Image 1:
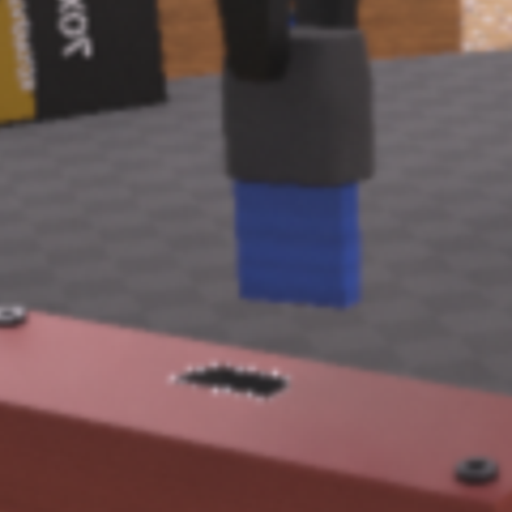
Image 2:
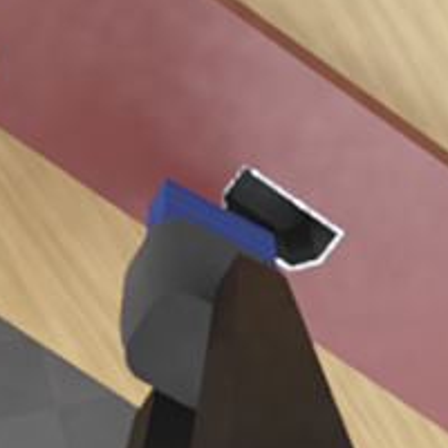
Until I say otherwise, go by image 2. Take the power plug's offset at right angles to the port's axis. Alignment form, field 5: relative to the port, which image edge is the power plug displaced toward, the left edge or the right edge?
Left edge
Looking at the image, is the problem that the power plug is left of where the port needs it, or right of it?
It's left of it.
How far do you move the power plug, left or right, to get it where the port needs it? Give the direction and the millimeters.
9.1 mm right
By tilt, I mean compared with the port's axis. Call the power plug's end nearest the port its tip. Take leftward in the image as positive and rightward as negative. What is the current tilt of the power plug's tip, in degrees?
-3°
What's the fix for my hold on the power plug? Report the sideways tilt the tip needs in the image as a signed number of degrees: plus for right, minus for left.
-3°
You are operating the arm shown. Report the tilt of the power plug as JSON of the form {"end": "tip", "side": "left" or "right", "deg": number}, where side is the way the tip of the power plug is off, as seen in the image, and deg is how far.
{"end": "tip", "side": "right", "deg": 3}
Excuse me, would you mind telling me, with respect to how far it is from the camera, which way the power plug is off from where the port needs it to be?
Too near the camera
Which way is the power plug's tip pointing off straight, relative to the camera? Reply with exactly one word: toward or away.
toward
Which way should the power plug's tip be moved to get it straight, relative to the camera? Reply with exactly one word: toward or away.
away
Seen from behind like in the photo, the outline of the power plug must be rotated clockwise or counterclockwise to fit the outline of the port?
clockwise
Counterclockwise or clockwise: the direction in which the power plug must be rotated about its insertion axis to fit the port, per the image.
clockwise
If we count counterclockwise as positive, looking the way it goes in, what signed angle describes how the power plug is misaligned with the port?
6°
